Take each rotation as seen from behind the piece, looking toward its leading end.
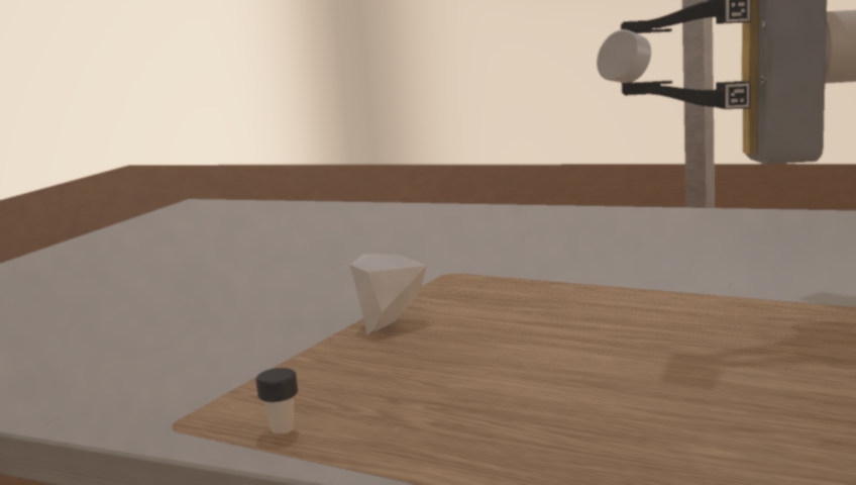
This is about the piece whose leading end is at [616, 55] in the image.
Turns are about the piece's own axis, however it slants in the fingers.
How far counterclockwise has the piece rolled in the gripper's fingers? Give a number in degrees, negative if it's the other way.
+27.0
